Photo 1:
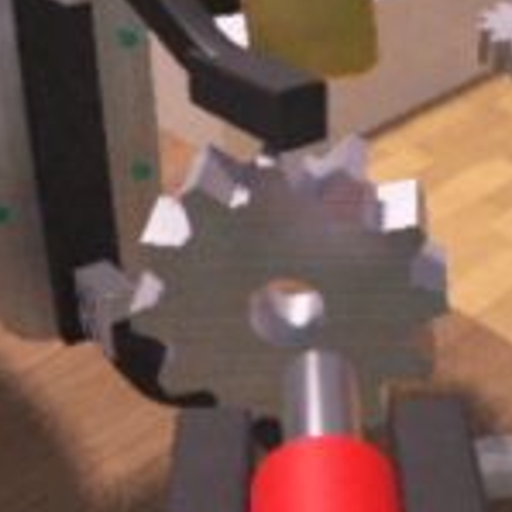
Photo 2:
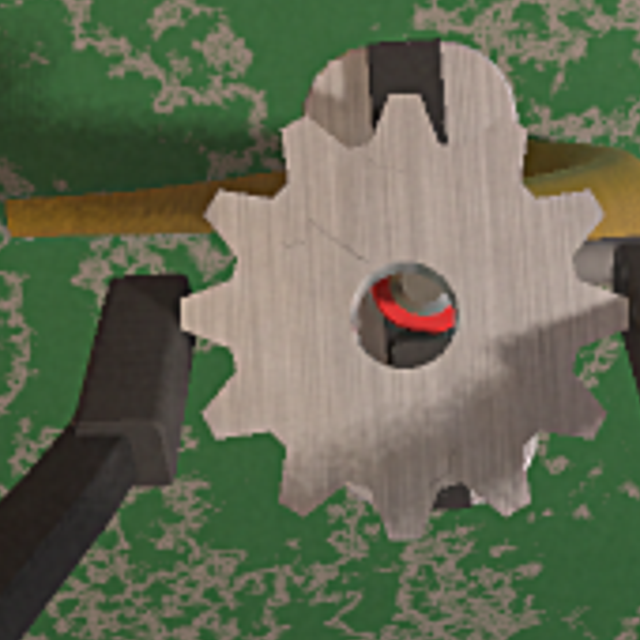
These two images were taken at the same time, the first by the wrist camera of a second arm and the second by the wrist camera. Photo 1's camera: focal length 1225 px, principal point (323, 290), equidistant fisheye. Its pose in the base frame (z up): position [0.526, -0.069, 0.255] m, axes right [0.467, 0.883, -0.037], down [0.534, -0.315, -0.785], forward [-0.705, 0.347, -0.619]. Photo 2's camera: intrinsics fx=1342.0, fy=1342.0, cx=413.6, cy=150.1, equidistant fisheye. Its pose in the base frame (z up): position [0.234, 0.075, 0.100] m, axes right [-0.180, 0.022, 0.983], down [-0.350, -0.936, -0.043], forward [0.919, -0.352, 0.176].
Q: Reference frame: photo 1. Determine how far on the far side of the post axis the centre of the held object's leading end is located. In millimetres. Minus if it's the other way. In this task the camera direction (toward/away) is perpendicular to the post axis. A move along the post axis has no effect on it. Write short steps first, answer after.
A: Leading end at (287, 313), post at (319, 375)
Gap along the axis ≈ 23.8 mm
Pushed straight on, it lands at (287, 393)
Its miss has a component of 16.9 px away from the camera
Scale that way ≈ 5.87 px/mm
Offset = 16.9 / 5.87 = 2.9 mm
Answer: 2.9
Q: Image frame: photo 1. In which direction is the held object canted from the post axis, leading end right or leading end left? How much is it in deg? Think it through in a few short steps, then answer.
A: Leading end at (287, 313)
10 mm back along its center line: (292, 284)
If it were straight, that would be at (287, 285)
The difference has a component of 4.8 px right
At about 5.88 px/mm, that's 4.8 / 5.88 = 0.8 mm
Its rear end leans asin(0.8 / 10) = 5° that way, so its leading end points left
Answer: left, 5°
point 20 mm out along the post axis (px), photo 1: (316, 308)
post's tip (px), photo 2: (424, 280)
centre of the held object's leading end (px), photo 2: (405, 321)
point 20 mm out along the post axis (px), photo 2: (424, 282)
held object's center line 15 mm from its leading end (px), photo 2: (404, 315)
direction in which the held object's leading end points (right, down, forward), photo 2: [0.00, 0.17, 0.99]
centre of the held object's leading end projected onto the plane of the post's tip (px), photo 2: (407, 314)
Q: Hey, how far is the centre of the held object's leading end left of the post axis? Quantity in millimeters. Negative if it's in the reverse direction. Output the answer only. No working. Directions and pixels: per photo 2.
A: 2.4
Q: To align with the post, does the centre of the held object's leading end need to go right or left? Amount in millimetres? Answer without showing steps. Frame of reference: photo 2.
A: right, 2.4 mm
